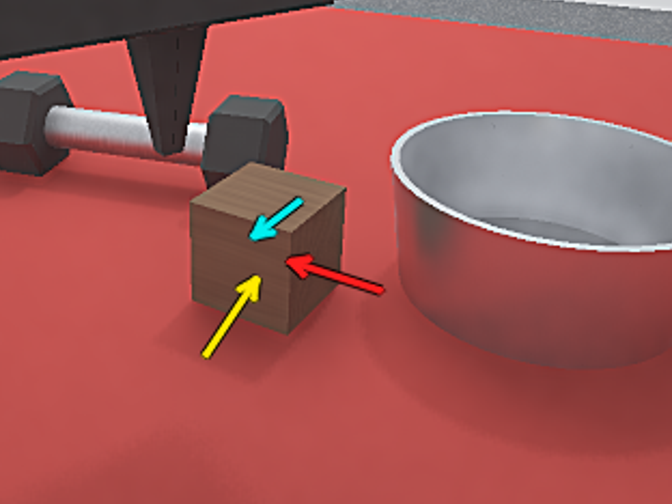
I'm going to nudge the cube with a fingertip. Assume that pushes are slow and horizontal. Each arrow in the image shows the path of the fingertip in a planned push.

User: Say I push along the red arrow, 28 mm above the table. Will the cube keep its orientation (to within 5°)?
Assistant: No
